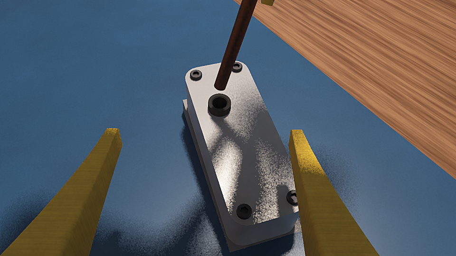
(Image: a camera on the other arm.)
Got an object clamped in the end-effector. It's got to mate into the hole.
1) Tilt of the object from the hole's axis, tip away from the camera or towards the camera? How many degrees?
7 deg towards
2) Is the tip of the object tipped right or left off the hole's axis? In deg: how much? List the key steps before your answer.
Tip at (219, 87)
30 mm back along its center line: (240, 26)
If it were straight, that would be at (221, 30)
The difference has a component of 19.0 px right
At about 2.81 px/mm, that's 19.0 / 2.81 = 6.8 mm
Its tail end leans asin(6.8 / 30) = 13° that way, so its tip points left
Answer: 13 deg left
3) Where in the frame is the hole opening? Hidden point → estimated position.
(219, 102)
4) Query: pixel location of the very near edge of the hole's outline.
(219, 108)
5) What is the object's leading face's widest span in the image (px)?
12
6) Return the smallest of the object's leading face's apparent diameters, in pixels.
8
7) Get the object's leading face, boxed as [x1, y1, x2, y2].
[213, 82, 225, 91]
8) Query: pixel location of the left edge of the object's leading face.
(213, 85)
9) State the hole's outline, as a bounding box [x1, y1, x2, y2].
[212, 96, 227, 108]
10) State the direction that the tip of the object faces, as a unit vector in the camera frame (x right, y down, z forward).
[-0.27, 0.65, 0.71]
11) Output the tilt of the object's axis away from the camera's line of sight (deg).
50
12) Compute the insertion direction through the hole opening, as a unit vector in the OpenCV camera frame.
[-0.04, 0.57, 0.82]
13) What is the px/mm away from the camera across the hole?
1.8
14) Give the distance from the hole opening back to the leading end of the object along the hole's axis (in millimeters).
10.1
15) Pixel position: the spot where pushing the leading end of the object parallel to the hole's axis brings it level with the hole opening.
(219, 102)
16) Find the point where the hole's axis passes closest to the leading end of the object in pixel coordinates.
(220, 87)
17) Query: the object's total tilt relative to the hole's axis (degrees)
15
